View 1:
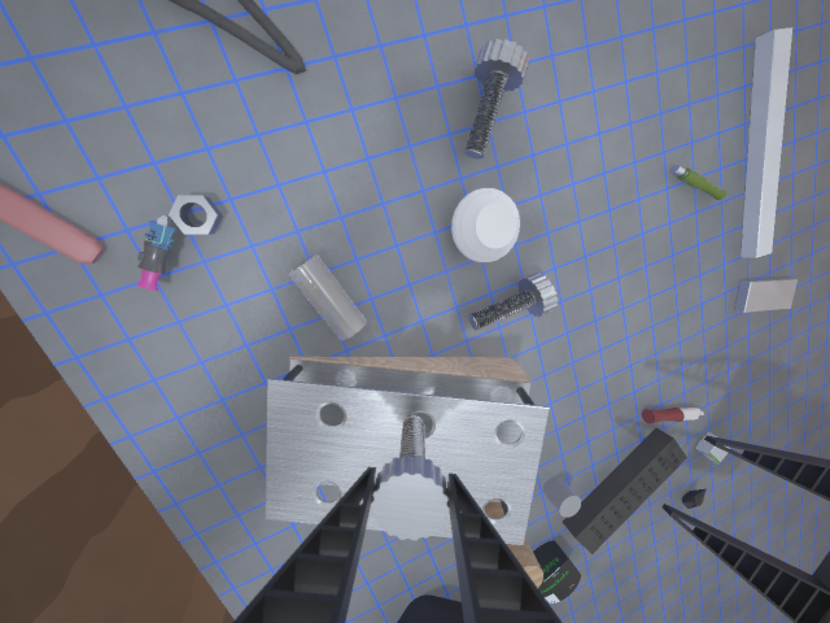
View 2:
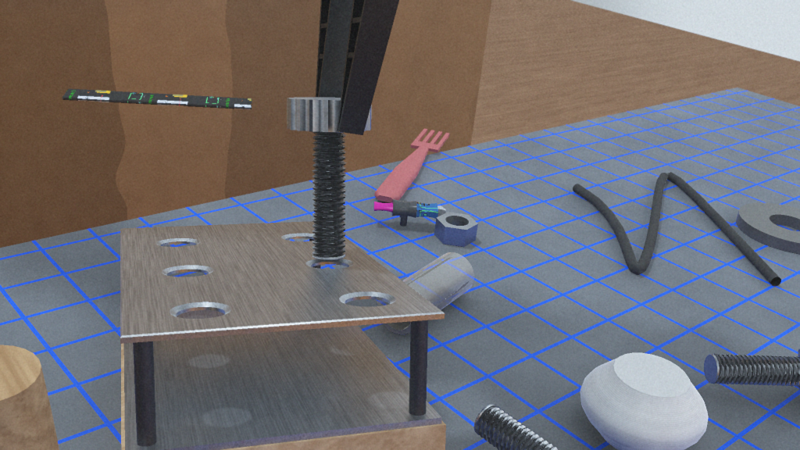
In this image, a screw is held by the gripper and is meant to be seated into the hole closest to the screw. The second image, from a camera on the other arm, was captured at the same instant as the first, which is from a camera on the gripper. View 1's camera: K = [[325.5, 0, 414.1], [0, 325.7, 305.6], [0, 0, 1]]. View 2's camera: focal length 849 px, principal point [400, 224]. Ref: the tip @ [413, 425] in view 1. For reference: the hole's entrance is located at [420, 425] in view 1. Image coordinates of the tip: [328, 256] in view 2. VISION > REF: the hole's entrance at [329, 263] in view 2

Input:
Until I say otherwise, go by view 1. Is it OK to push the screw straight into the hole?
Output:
Not yet. Shift the screw 4 mm to the right and 1 mm further from the camera. Then slide it straight in.
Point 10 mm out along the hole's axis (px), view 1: [420, 435]
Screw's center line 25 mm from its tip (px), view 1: [412, 455]
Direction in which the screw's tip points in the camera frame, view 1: [0.02, -0.19, 0.98]
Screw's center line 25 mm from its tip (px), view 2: [329, 186]
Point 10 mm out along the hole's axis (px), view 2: [330, 235]
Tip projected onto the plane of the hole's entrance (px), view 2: [328, 261]
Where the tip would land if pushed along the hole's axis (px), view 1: [413, 423]

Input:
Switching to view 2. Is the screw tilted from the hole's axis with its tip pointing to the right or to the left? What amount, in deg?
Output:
0°

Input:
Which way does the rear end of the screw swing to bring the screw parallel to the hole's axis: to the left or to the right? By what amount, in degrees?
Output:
0°
